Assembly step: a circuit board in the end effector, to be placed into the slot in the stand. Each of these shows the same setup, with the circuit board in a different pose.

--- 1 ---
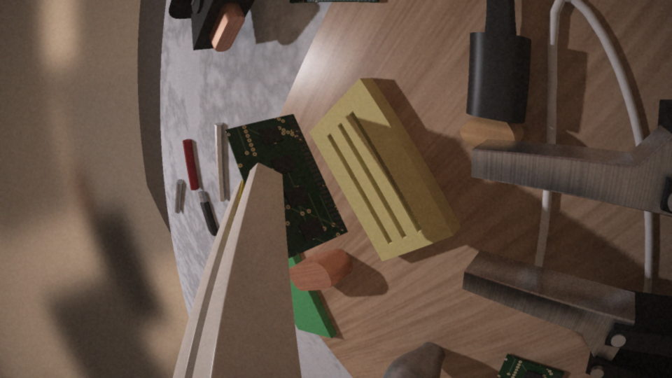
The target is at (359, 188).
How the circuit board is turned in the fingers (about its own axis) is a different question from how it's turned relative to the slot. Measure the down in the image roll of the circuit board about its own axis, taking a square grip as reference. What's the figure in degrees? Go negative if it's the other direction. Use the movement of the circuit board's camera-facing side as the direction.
+2
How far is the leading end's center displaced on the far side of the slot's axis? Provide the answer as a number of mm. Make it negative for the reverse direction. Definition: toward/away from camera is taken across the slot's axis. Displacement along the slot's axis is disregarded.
+1.5
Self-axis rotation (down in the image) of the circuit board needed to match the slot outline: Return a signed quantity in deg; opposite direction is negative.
0
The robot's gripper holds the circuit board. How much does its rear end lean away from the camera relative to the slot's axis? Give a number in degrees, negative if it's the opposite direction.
+12
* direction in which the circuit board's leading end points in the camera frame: [0.82, -0.30, 0.49]

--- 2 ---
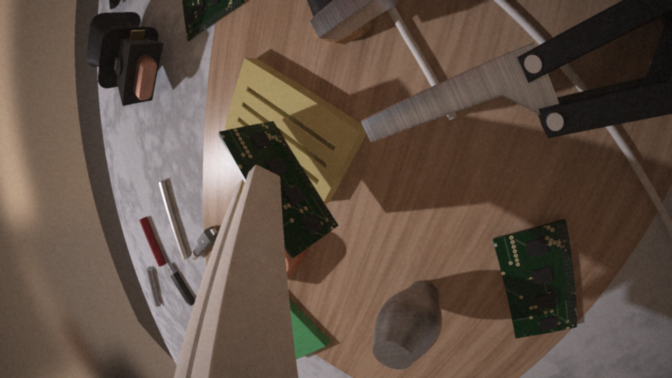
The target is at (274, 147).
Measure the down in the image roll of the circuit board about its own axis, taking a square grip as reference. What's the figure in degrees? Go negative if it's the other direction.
0
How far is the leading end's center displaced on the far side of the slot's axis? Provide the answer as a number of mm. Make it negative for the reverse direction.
-15.5
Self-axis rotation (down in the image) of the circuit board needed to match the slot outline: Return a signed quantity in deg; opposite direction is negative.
-23
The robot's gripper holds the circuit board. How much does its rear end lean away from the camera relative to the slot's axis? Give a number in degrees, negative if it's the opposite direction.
+1
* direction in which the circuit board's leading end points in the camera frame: [0.53, -0.29, 0.79]

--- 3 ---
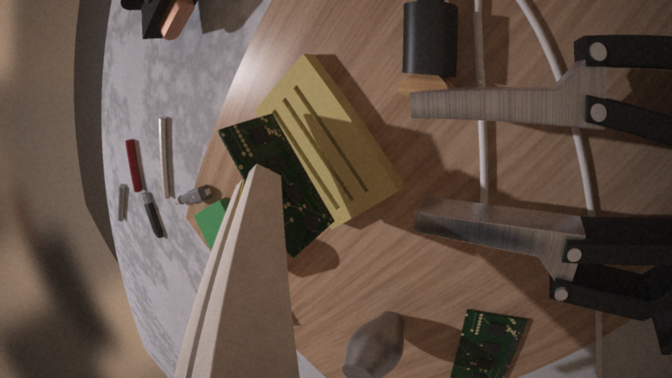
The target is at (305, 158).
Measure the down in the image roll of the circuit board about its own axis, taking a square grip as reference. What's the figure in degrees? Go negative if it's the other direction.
+7
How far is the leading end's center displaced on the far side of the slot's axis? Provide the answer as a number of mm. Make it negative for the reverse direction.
-2.6
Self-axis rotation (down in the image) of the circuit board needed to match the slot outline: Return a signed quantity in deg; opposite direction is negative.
-7
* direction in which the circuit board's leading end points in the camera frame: [0.50, -0.37, 0.78]

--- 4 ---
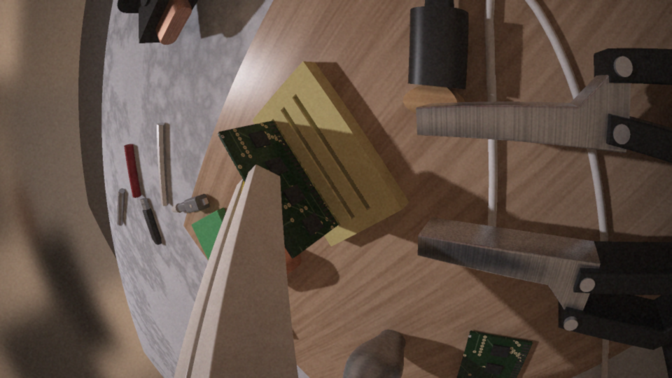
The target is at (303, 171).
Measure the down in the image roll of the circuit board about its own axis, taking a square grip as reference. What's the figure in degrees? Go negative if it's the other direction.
0
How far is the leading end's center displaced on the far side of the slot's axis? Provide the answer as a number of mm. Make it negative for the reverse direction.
0.0
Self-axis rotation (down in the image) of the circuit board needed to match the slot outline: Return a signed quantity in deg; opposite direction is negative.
0
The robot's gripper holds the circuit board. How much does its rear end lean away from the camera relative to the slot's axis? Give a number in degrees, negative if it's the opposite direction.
0
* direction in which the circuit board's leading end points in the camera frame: [0.53, -0.30, 0.80]

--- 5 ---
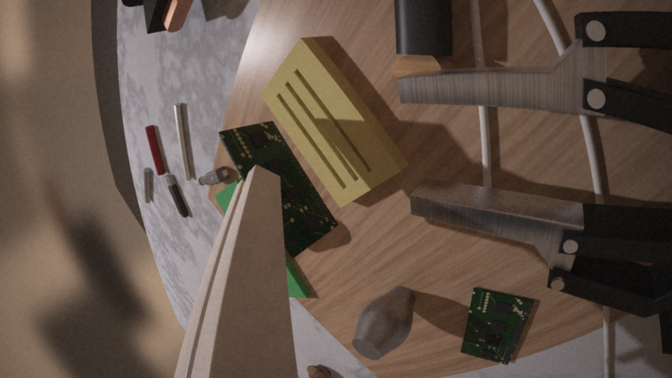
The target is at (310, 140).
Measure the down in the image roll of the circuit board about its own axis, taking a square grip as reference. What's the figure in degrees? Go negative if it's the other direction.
0
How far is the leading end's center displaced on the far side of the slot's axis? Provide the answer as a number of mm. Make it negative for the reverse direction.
-0.6
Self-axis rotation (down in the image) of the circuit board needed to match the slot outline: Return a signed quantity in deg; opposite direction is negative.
0
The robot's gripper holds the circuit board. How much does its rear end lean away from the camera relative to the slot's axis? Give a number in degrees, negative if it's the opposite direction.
-8
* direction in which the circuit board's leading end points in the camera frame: [0.53, -0.30, 0.80]

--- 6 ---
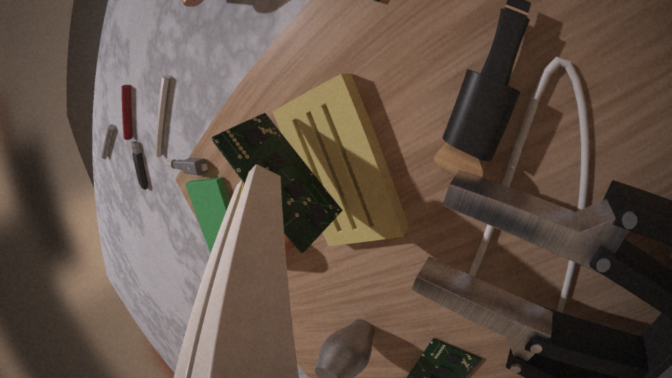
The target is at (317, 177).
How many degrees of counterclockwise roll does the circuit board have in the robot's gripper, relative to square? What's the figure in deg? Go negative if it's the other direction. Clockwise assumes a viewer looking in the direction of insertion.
0
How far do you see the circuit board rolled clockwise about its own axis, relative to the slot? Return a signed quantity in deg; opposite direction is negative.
-16
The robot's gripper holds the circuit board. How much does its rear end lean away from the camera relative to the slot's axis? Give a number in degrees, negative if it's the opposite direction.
+3
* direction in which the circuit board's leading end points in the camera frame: [0.49, -0.47, 0.73]

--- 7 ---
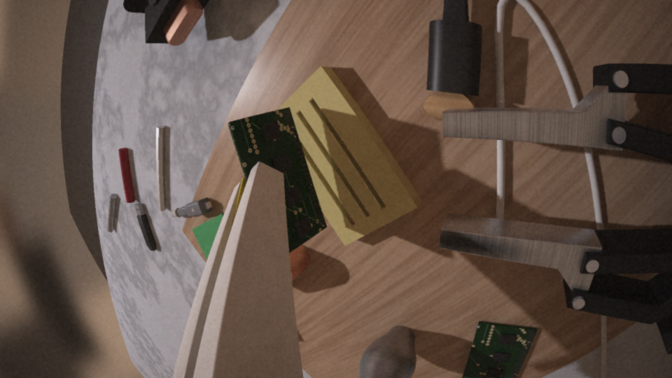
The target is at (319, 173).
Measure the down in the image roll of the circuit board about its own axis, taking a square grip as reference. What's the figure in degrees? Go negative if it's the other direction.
+22
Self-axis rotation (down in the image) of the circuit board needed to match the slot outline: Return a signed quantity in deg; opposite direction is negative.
-22
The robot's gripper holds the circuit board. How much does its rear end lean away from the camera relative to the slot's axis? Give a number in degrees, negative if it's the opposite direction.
+11
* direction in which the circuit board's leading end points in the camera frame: [0.60, -0.35, 0.72]

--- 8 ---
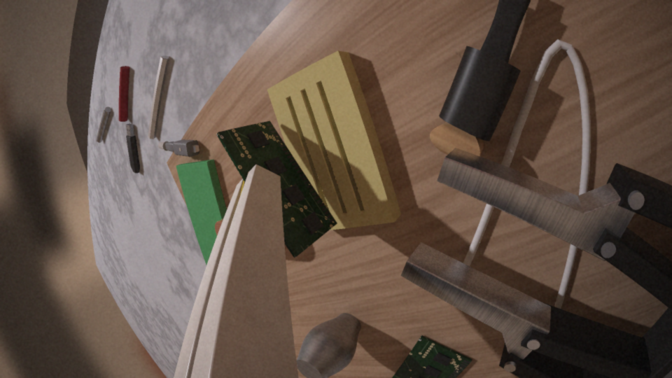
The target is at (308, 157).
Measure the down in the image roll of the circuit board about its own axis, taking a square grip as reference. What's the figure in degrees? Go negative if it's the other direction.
0
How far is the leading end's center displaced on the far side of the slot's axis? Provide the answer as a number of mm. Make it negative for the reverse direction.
+4.4
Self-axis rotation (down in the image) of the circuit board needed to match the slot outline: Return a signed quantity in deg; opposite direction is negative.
+18
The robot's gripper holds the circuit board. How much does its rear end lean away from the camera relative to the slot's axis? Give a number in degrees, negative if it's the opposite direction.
-2
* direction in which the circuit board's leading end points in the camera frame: [0.49, -0.31, 0.82]
